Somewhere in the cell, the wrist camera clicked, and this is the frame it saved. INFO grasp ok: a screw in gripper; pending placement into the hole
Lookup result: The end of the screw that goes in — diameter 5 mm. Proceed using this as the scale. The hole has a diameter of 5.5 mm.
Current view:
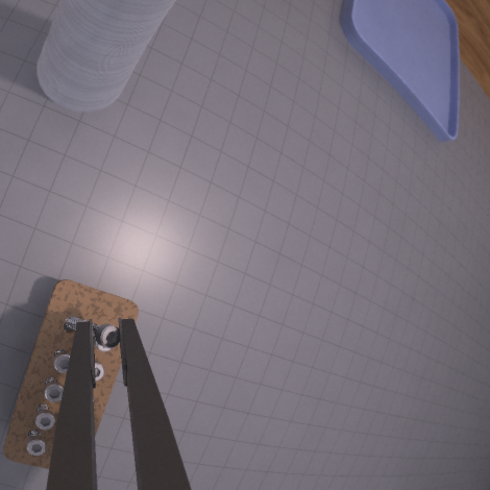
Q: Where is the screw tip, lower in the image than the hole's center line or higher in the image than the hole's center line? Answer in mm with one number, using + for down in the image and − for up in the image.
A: -3
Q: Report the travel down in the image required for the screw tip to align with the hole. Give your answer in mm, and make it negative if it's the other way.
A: +3
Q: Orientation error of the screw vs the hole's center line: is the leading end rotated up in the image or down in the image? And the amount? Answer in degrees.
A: 1° down
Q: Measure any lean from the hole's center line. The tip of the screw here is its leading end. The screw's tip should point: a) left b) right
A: b
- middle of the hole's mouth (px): (70, 326)
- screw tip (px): (71, 322)
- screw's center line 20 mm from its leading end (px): (94, 331)
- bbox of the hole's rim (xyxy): [63, 320, 76, 333]
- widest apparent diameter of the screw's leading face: 12 px
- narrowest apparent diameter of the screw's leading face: 11 px
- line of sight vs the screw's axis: 26°
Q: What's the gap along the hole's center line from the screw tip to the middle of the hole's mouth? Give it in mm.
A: Can't tell exactly from nearly end-on: roughly 1 to 18 mm. A side view would help.
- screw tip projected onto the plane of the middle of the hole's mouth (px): (69, 319)
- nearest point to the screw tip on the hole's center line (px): (71, 329)
